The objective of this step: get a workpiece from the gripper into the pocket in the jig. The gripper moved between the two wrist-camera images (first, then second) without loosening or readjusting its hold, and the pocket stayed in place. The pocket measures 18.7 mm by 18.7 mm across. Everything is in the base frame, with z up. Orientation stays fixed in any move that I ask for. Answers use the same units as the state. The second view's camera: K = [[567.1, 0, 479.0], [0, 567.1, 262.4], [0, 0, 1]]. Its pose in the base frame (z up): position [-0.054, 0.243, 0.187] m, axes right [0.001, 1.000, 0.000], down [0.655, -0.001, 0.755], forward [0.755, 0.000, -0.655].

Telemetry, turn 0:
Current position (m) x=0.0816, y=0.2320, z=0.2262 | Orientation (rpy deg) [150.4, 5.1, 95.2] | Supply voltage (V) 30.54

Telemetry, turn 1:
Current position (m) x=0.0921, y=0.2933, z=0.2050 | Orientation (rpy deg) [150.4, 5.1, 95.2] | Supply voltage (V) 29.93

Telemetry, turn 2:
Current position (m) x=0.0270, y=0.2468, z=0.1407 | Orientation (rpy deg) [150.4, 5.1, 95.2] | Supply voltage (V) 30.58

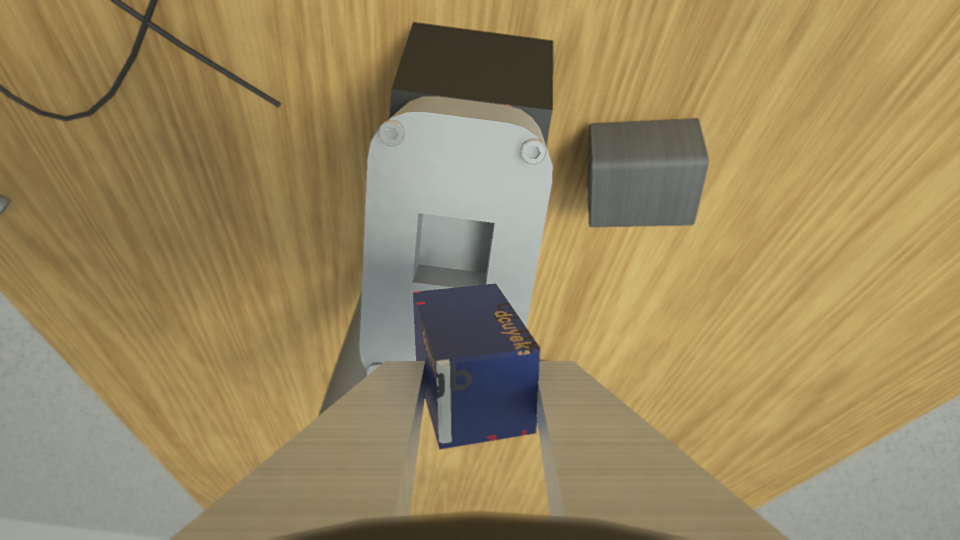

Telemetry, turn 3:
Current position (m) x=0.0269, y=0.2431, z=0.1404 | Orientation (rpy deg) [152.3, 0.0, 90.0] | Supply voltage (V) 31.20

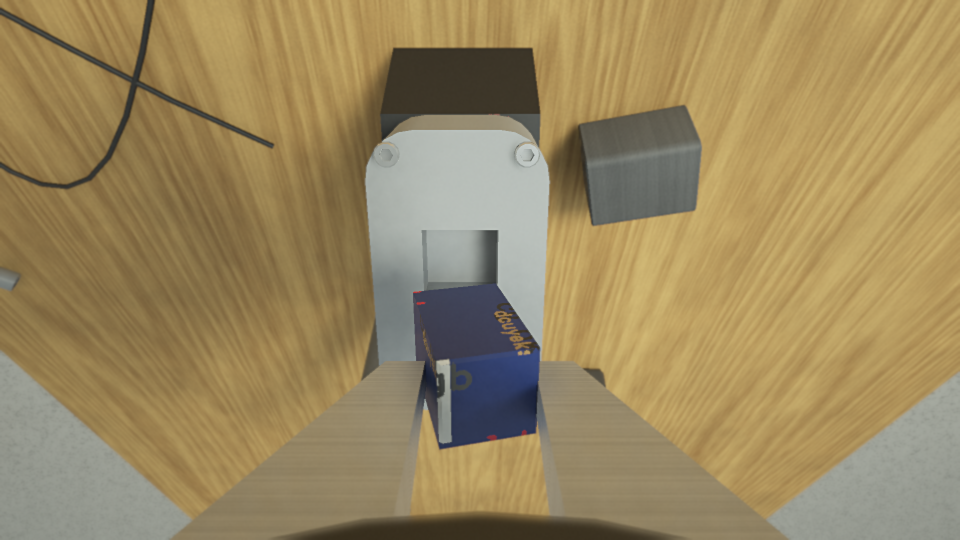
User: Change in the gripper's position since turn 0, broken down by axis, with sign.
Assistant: x=-0.0547, y=0.0111, z=-0.0858

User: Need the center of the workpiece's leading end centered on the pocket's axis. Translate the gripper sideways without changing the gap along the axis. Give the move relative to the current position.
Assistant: x=0.0030, y=-0.0002, z=0.0016
